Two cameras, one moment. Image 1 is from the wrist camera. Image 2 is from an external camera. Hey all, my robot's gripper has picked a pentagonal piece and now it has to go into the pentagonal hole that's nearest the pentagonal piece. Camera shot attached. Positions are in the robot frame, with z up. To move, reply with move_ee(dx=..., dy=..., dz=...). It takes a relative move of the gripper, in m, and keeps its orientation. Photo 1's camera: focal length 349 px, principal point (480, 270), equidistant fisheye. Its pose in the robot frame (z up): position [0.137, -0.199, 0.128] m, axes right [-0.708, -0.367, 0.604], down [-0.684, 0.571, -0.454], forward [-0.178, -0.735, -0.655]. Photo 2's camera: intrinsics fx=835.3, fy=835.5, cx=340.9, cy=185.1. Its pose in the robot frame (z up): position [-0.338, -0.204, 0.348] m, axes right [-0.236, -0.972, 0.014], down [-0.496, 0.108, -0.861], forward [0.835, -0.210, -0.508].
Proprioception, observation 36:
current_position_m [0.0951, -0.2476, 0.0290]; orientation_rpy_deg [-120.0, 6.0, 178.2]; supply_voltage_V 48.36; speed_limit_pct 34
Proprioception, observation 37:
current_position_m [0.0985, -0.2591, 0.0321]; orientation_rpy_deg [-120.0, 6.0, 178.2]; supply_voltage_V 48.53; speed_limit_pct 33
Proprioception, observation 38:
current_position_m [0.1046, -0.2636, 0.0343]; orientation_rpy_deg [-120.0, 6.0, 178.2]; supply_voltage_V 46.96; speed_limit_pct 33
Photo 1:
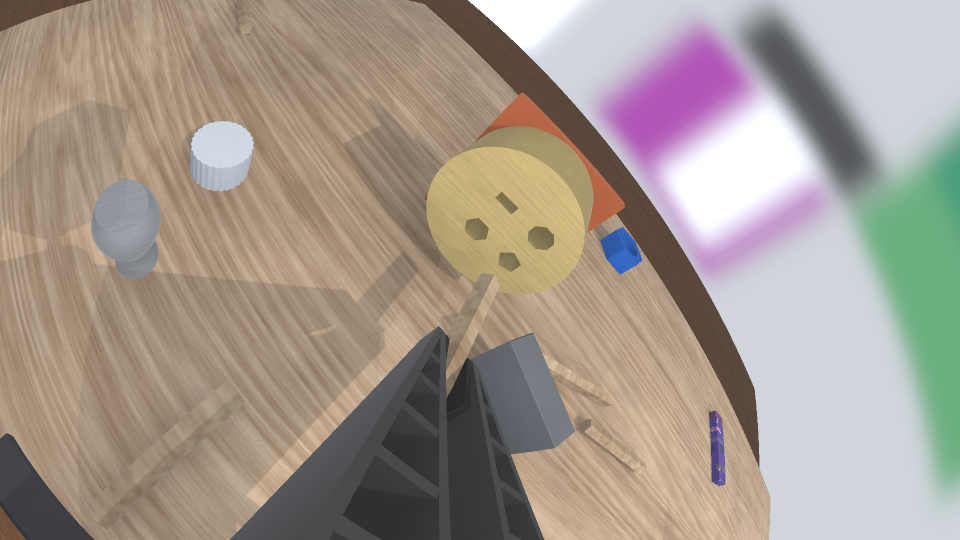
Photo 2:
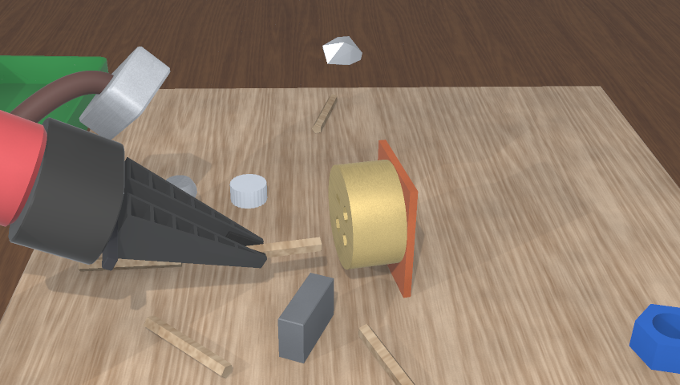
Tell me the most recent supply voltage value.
46.96 V
